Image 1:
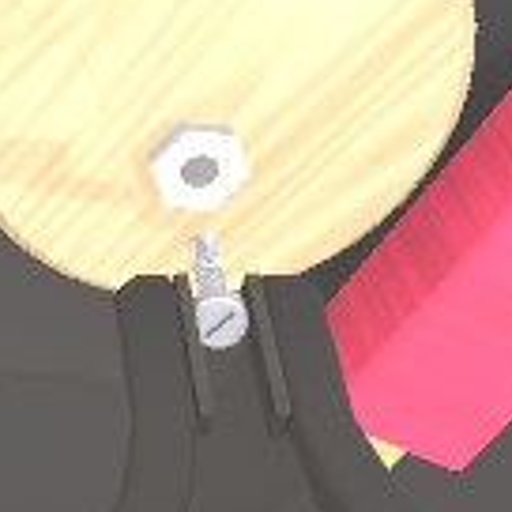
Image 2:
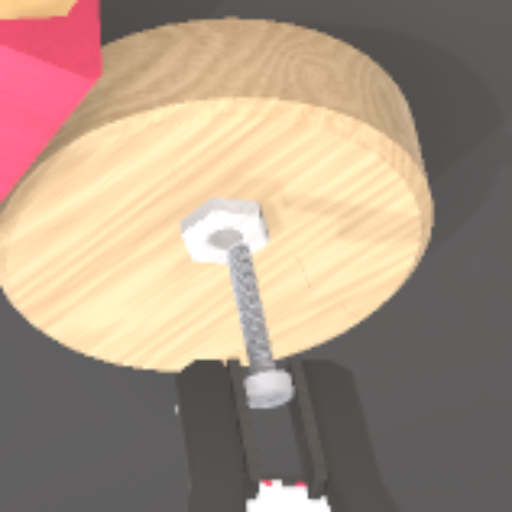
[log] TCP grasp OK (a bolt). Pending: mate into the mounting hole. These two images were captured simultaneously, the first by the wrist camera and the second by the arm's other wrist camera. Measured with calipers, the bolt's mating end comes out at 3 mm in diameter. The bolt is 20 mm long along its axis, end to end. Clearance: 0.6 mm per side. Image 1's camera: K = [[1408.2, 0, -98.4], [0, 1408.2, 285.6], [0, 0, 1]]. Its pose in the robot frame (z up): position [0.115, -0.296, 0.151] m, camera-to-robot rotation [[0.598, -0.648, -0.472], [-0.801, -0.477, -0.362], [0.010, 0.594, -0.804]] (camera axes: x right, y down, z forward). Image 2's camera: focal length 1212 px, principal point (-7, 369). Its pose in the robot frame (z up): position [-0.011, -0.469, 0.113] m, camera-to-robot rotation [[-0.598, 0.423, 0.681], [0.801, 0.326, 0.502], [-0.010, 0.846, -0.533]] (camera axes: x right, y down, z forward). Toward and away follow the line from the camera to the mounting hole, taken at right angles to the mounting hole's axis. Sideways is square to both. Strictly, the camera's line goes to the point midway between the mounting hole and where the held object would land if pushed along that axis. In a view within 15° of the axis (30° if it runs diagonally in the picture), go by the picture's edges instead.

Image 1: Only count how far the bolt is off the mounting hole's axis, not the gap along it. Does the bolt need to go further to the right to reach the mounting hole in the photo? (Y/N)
Y

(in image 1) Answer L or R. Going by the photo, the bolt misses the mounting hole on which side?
L

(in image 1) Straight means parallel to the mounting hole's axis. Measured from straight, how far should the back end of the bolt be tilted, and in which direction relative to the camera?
12°, away from the camera

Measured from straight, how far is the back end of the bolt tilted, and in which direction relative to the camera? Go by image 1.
12°, toward the camera

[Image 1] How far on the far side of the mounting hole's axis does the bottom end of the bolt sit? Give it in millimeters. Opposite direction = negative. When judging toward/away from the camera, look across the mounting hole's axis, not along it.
5.1

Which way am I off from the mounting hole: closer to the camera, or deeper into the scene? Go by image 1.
Deeper into the scene.

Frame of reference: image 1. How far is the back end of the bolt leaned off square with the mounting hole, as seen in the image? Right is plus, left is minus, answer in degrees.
-3°
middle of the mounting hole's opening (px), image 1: (200, 174)
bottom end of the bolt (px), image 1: (203, 243)
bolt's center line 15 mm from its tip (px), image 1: (215, 303)
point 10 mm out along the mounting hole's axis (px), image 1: (217, 224)
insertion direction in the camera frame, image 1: [-0.01, -0.59, 0.80]
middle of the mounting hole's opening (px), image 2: (226, 241)
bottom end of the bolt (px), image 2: (237, 249)
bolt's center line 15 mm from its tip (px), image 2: (261, 363)
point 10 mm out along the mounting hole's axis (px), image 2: (233, 305)
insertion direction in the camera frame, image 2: [0.01, -0.85, 0.53]
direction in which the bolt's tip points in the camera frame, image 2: [-0.11, -0.92, 0.37]
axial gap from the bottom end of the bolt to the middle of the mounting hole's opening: 5.5 mm
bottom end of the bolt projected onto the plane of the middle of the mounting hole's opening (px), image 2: (233, 213)
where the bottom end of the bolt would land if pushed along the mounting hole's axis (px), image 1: (194, 215)

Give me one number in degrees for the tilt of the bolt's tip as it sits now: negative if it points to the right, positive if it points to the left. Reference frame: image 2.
+4°

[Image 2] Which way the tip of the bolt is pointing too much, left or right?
It points too much to the left.
